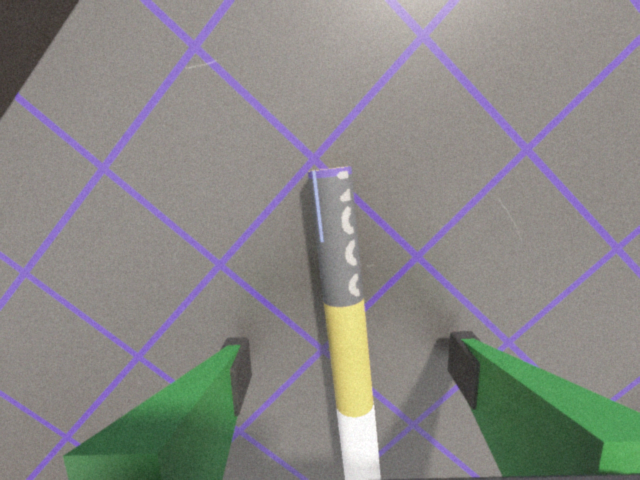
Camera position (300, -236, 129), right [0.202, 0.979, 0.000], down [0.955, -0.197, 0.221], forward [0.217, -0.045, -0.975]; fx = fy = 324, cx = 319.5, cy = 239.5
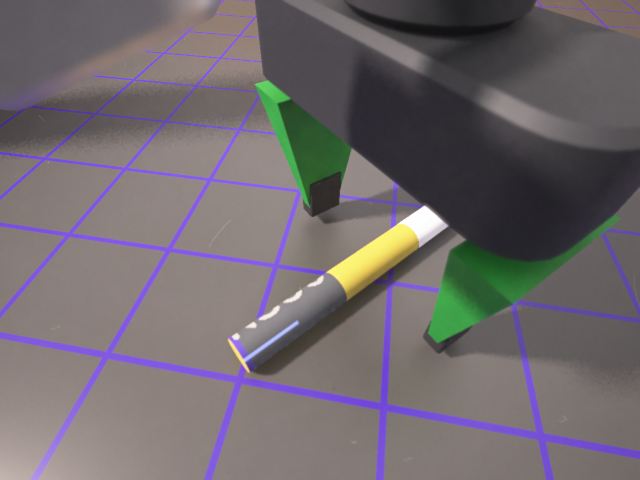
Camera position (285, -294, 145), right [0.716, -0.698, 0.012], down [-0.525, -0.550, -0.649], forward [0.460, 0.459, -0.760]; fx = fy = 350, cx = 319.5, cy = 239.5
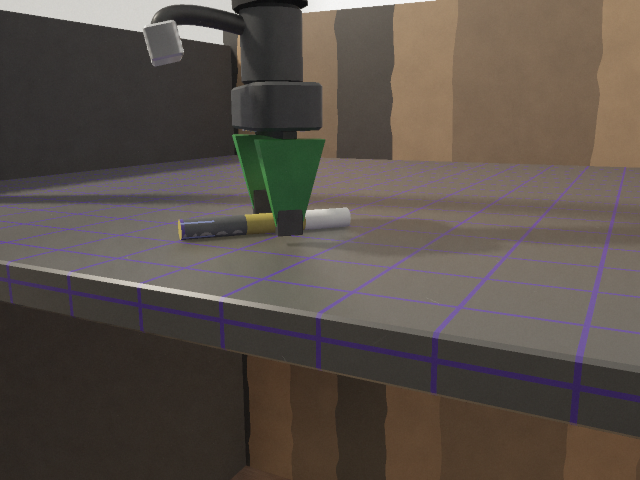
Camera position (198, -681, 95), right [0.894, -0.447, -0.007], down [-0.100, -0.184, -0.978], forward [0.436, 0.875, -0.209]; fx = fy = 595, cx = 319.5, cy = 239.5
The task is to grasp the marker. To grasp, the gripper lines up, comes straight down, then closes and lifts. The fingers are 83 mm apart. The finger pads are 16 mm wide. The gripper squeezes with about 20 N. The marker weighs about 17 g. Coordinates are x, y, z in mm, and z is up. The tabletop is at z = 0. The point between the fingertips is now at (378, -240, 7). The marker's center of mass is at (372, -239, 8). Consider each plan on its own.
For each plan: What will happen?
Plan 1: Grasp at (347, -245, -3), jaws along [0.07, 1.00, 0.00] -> A finger hits the table on the way in.
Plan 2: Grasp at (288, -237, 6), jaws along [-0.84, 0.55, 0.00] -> A finger catches its edge, and pushes it aside.
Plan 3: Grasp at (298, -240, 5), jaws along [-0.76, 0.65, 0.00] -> A finger catches its edge, and pushes it aside.
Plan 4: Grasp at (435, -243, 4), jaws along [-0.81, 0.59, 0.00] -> It slips out as the fingers close.
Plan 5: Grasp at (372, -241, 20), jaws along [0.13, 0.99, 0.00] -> The fingers miss it, and close on air.
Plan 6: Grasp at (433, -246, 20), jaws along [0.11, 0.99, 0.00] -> The fingers miss it, and close on air.
